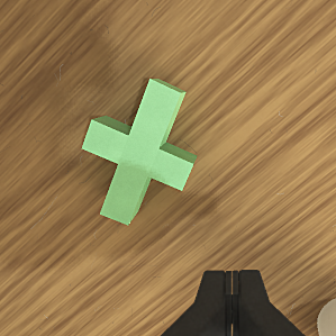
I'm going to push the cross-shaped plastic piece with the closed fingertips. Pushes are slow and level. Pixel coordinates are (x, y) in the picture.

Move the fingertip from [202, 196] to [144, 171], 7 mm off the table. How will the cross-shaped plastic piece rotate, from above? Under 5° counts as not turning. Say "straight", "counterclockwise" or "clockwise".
clockwise
